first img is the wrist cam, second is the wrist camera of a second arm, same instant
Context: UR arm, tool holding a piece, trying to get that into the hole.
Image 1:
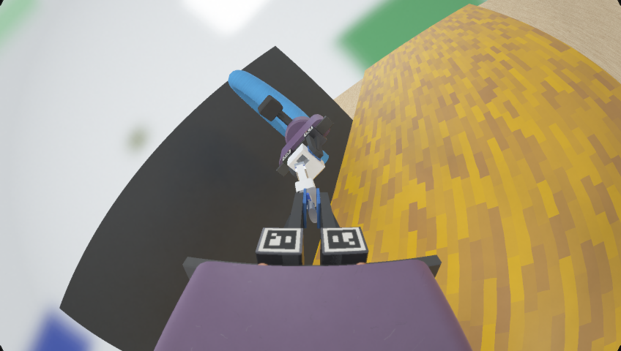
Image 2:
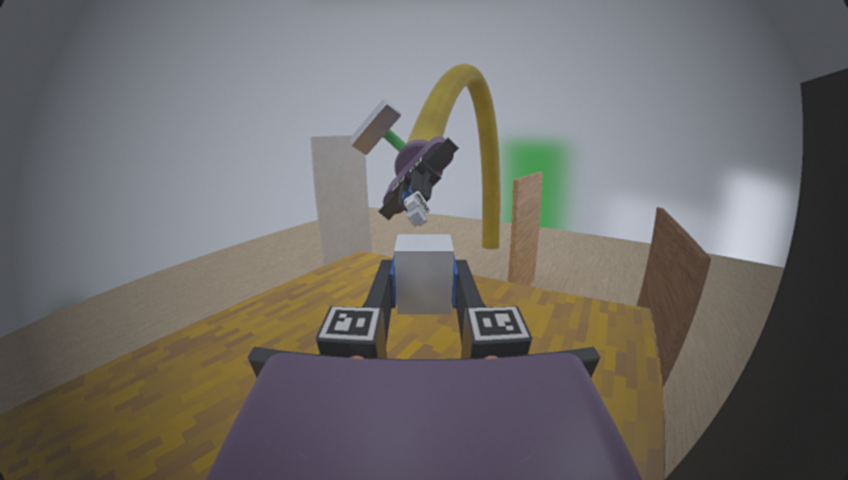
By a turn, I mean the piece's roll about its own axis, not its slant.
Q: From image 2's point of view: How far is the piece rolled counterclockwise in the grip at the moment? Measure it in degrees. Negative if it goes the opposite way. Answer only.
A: -13.3

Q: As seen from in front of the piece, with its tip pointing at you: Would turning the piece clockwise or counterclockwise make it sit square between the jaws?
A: Counterclockwise

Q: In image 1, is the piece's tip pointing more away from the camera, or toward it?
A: Away

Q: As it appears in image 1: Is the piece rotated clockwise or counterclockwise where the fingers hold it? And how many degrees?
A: Counterclockwise, 13.3°
